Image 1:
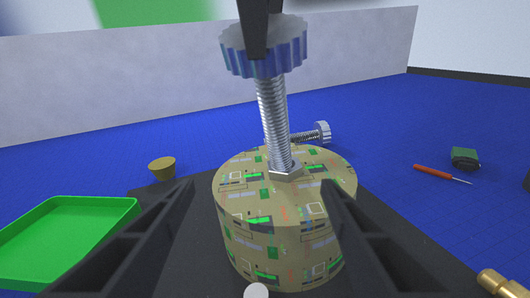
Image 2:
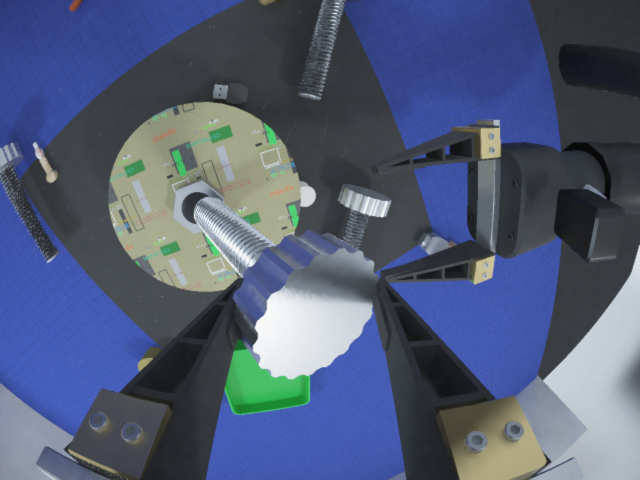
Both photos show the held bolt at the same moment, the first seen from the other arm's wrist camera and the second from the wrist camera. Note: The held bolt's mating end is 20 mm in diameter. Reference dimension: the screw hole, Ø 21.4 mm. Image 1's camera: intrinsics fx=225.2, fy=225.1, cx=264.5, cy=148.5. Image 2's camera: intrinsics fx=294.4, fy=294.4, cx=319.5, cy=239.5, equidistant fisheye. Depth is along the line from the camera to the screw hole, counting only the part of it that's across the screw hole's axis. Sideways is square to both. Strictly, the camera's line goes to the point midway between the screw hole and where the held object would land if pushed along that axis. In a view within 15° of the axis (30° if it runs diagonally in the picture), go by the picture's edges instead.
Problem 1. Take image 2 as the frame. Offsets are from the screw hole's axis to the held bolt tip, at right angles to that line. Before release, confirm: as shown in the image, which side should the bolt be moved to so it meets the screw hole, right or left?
Left
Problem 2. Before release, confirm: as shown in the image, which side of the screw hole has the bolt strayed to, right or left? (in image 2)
Right
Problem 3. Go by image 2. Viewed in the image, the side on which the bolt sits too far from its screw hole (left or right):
Right
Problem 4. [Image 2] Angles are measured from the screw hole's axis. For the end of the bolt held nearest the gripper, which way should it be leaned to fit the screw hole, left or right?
left
